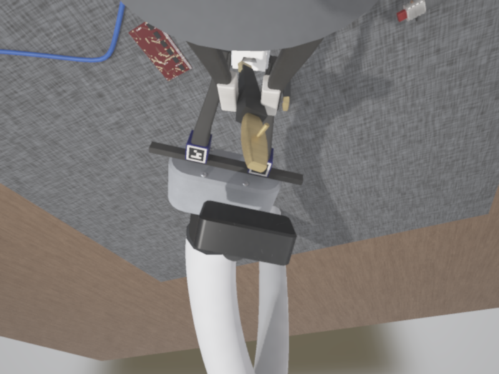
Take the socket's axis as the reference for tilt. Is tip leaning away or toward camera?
toward
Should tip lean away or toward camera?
away
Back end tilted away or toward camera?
away
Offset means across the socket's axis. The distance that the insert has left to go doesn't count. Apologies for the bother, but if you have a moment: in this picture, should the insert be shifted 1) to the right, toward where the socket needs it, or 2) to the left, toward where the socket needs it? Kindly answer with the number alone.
1
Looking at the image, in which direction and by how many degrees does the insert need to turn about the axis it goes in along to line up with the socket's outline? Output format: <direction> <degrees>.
counterclockwise 28
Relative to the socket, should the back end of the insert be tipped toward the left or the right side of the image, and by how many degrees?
Toward the left side, 10 degrees
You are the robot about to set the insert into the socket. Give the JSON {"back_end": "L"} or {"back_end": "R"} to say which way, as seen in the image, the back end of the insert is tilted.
{"back_end": "R"}
